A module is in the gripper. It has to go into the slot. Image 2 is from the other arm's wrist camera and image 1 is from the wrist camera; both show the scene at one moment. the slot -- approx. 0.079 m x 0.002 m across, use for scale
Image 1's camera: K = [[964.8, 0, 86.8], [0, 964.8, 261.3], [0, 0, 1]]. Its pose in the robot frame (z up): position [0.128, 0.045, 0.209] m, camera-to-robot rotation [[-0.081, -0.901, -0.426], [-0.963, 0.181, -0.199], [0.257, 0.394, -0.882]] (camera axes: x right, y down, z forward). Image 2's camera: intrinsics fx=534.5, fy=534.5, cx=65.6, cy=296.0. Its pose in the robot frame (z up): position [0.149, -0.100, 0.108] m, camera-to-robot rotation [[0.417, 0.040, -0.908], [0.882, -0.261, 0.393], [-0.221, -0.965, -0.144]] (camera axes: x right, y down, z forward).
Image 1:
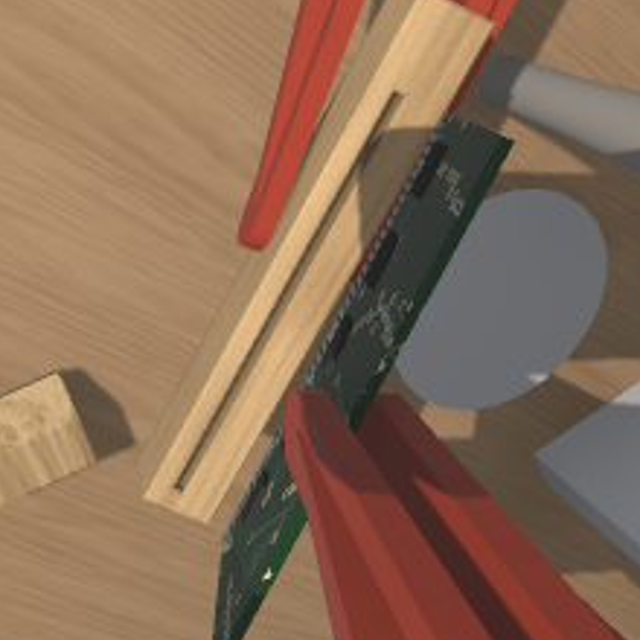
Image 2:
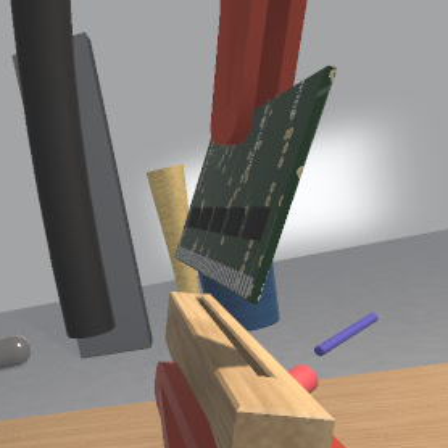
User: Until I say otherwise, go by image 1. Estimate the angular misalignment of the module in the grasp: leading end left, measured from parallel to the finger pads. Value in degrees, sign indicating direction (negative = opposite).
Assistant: -12
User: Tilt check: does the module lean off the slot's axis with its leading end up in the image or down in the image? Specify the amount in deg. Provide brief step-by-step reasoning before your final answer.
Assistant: Leading end at (330, 340)
30 mm back along its center line: (343, 409)
If it were straight, that would be at (387, 425)
The difference has a component of 13.8 px up in the image
At about 7.03 px/mm, that's 13.8 / 7.03 = 2.0 mm
Its tail end leans asin(2.0 / 30) = 4° that way, so its leading end points down in the image
Answer: Down, 4°
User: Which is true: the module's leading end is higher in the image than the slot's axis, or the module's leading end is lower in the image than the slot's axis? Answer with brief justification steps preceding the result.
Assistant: Leading end at (330, 340), slot at (282, 305)
Gap along the axis ≈ 11.7 mm
Pushed straight in, it lands at (313, 315)
Its miss has a component of 10.2 px down in the image
Scale that way ≈ 5.52 px/mm
Offset = 10.2 / 5.52 = 1.8 mm
Answer: Lower
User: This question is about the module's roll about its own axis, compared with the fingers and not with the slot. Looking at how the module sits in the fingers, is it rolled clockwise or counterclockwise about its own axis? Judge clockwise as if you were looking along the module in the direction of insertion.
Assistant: Clockwise
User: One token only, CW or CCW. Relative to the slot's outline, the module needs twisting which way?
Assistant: CW
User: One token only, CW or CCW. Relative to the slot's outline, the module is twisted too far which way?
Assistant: CCW
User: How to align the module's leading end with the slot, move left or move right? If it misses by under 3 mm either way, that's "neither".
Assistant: Left
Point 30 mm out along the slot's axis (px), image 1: (325, 376)
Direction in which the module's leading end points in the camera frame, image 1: [0.19, -0.22, 0.96]
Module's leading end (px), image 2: (203, 274)
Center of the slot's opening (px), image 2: (221, 323)
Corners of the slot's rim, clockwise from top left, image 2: (195, 296), (201, 296), (269, 373), (258, 372)
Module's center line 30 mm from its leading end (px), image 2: (243, 147)
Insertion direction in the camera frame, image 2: [-0.06, 0.98, 0.18]
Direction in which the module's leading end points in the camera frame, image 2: [-0.26, 0.95, 0.17]
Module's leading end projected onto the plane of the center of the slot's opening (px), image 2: (198, 322)
